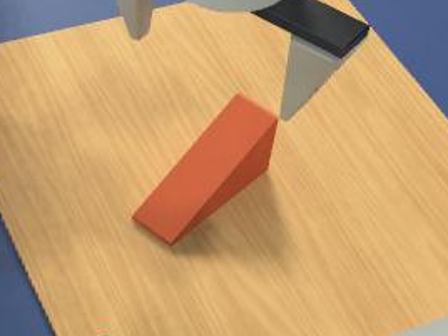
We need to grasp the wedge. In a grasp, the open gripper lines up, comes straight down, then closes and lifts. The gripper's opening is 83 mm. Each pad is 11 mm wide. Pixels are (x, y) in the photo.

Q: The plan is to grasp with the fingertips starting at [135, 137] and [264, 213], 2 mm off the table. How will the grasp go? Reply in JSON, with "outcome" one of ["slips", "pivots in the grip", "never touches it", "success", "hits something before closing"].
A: {"outcome": "success"}
